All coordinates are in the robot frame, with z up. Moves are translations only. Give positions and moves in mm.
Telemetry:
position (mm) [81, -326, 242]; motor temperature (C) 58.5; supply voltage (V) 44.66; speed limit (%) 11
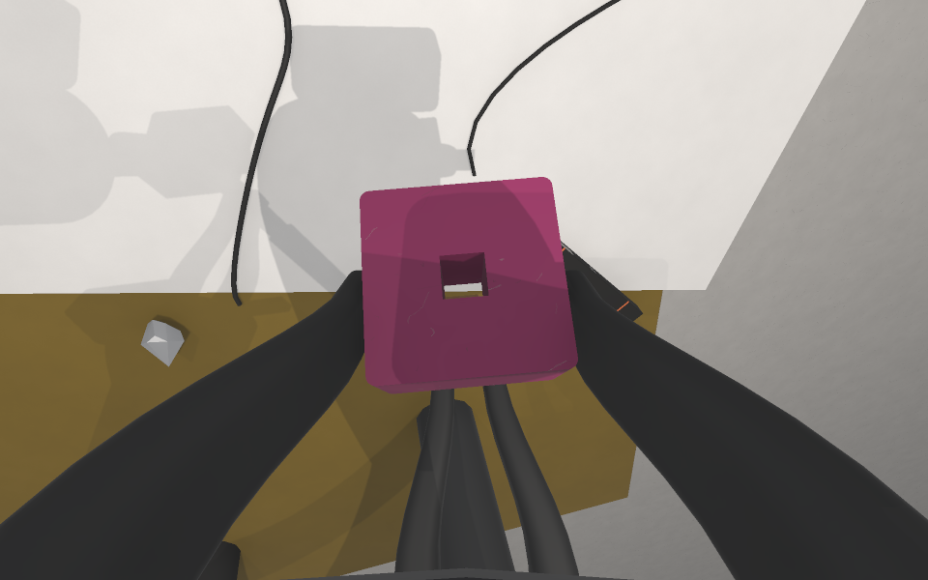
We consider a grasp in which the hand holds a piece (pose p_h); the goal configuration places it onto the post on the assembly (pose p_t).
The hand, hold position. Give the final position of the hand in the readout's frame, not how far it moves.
[81, -326, 242]
